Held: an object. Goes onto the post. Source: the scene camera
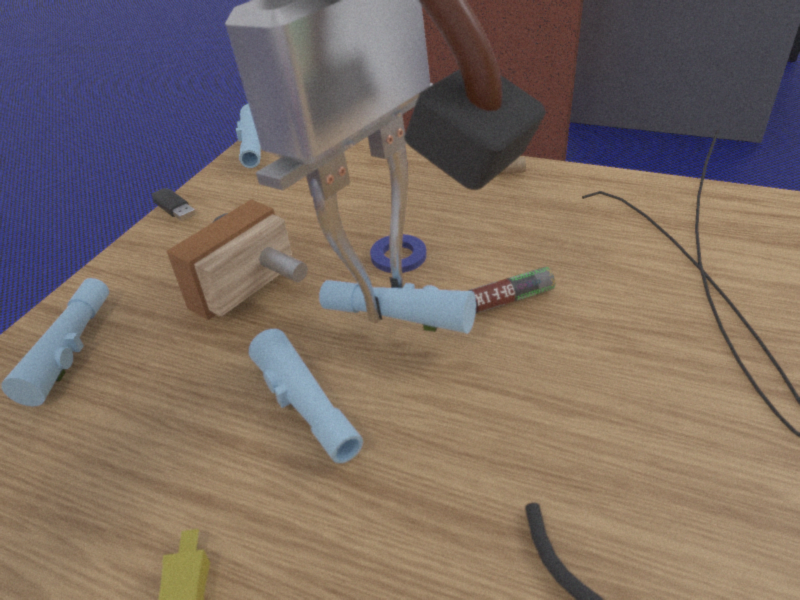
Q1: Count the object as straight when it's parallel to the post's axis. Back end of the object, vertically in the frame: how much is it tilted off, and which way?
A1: 17°, up
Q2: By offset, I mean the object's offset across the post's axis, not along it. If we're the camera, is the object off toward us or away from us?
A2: away from us
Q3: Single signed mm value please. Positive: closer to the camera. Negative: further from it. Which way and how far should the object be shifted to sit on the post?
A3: 3.9
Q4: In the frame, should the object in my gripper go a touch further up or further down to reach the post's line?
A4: up
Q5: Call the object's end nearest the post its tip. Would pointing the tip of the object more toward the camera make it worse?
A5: Yes
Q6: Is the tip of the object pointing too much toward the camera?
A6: Yes
